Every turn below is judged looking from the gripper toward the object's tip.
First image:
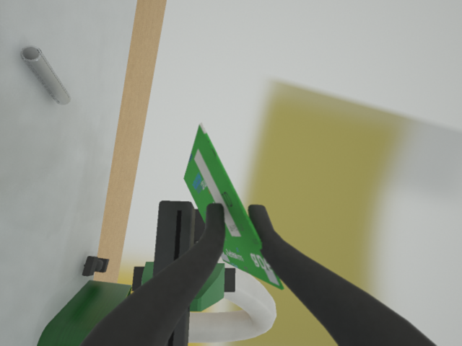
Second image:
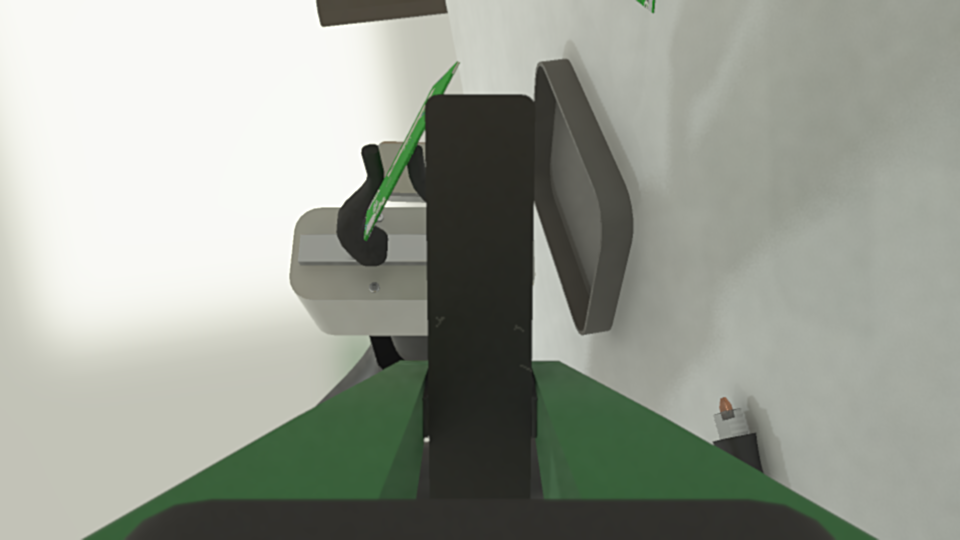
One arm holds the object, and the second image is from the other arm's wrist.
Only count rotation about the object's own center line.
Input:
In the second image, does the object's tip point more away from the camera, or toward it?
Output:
Toward

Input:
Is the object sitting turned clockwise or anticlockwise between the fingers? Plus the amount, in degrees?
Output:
Anticlockwise, 29°

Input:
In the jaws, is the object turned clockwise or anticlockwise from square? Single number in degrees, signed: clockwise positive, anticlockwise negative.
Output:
-29
